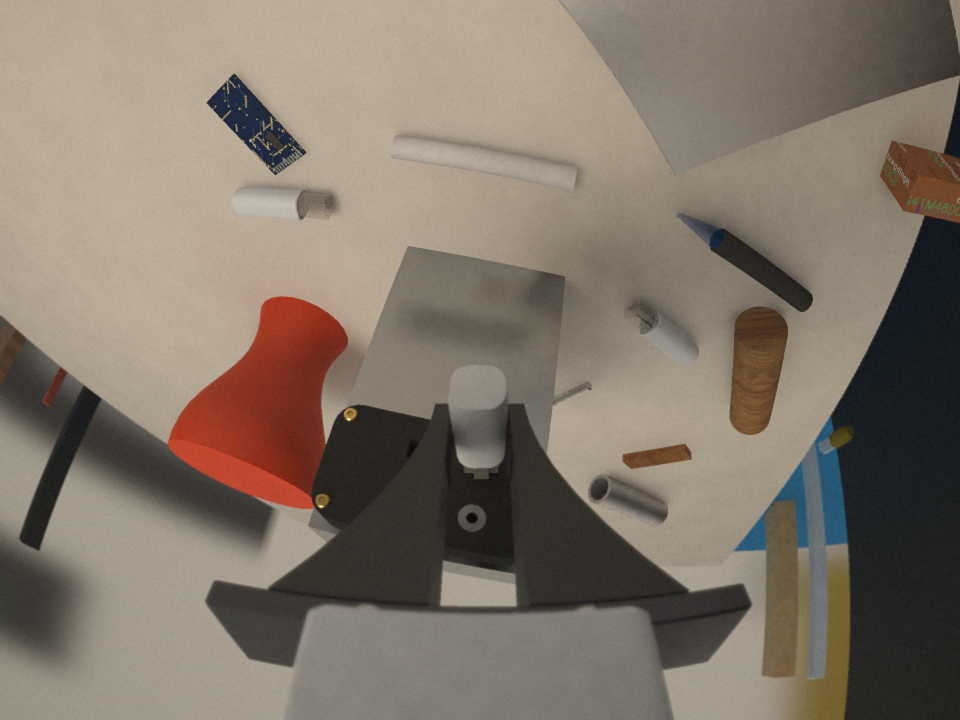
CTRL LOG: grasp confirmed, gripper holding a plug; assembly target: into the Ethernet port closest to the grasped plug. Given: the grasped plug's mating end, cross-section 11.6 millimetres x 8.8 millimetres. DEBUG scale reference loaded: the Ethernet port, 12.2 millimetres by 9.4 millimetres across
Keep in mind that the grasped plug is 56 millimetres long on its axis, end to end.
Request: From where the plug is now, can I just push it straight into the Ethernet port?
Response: No. Swing the plug's back end 6° right, pivoting on its leading end. Roll it 10° clockwise, as seen from its back end. Move the plug 1.2 mm farther from the camera. Then guide it straight in.
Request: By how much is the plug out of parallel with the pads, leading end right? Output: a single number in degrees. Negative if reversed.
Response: +1
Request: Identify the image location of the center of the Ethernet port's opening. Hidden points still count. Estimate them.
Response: (482, 463)
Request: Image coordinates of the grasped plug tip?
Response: (481, 464)
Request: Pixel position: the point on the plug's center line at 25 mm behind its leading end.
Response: (480, 436)
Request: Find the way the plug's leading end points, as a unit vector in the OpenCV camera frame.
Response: [0.03, 0.54, 0.84]
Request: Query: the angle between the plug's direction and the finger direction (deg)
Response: 62
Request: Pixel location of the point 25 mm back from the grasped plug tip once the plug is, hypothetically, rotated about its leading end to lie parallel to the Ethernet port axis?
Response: (489, 437)
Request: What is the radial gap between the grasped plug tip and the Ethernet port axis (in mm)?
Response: 1.2
